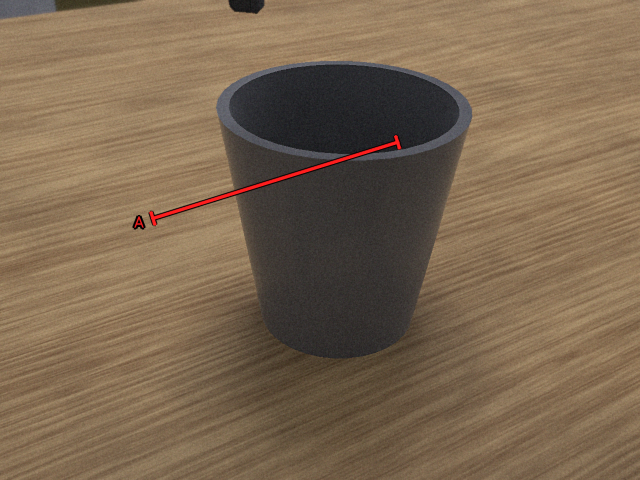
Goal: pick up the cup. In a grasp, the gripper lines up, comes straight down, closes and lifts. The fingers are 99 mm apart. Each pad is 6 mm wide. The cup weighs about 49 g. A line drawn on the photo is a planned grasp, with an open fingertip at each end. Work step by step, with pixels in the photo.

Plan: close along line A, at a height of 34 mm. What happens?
Open fingertips: [152, 218] and [397, 142]
Way in: clear.
The fingers overlap it by 38 mm from their tips.
They only catch its edge, so the first finger pushes it aside.
Answer: A finger catches its edge, and pushes it aside.
